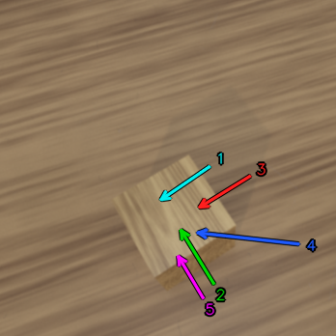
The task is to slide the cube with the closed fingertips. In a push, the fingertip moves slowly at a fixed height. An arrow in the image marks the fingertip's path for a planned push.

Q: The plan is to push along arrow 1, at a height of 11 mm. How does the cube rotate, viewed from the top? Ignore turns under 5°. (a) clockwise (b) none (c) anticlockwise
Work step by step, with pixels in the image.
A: The push goes from (209, 166) to (161, 199).
In the image, it goes mostly left.
The center of mass is at (177, 224). Projected to the push's height, it's at (180, 231).
The push's line passes above the center of mass.
Pushing left, above the center of mass, turns it counterclockwise.
Answer: c
